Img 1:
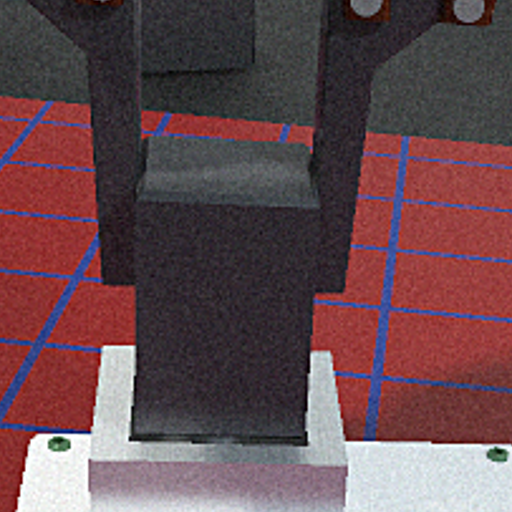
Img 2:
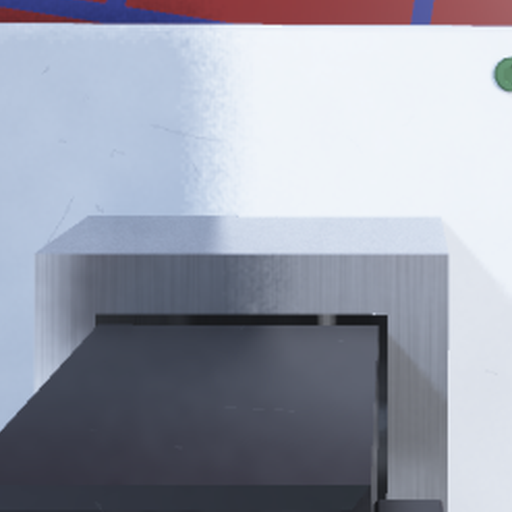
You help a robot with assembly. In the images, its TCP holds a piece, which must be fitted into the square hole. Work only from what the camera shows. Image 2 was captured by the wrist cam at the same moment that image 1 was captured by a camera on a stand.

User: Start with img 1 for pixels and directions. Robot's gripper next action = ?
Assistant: It's lined up and straight, so slide it straight in.
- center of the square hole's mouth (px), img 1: [218, 401]
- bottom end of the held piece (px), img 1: [219, 401]
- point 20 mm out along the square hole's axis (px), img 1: [222, 293]
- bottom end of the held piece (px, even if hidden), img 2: [239, 459]
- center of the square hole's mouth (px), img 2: [241, 460]
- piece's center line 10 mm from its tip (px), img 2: [225, 501]
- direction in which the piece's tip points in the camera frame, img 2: [-0.02, -0.01, 1.00]
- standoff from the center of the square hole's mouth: 0 mm
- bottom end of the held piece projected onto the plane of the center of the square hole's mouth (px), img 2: [239, 459]
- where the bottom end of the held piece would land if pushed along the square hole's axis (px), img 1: [219, 402]
